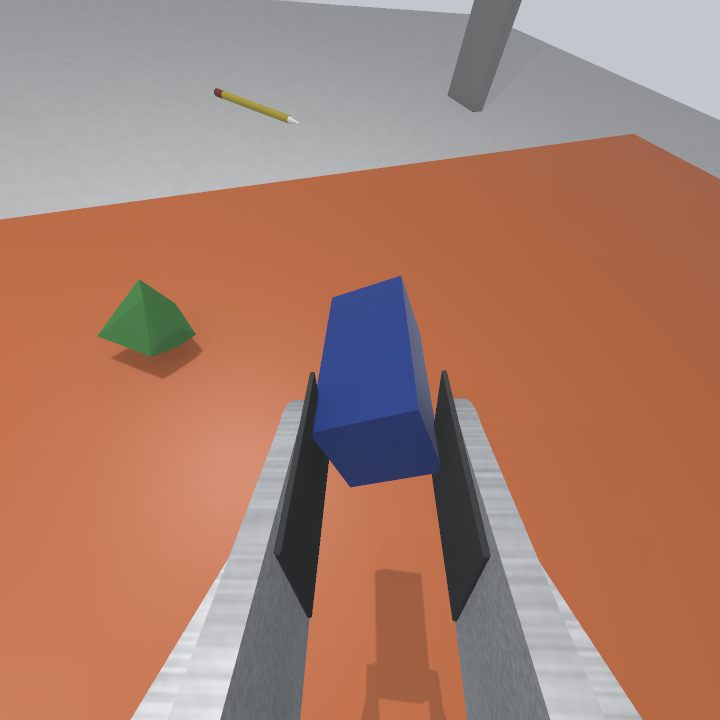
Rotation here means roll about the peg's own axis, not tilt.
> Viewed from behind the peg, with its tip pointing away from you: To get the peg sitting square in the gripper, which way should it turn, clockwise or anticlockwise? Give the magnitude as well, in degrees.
Clockwise, 18°
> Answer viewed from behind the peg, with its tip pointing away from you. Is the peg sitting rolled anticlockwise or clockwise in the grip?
Anticlockwise
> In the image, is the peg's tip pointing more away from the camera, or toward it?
Away
